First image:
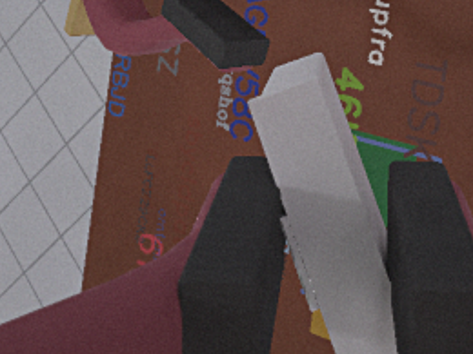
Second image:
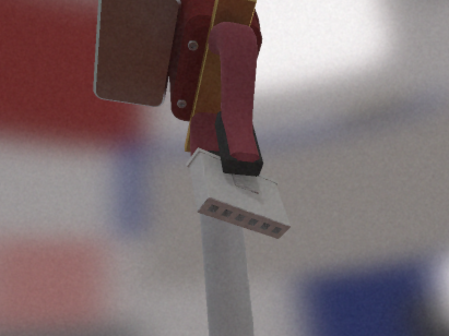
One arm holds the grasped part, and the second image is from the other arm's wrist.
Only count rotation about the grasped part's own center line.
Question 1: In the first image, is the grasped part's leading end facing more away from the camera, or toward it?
Away

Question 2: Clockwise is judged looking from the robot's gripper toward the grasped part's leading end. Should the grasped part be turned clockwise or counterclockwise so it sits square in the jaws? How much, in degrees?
Clockwise, 21°

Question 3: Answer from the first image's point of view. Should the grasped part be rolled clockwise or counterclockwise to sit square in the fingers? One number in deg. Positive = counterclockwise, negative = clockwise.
-21

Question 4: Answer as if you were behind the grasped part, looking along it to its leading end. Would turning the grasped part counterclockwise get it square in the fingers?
No

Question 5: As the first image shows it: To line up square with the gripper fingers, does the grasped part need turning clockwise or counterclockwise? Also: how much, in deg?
Clockwise, 21°
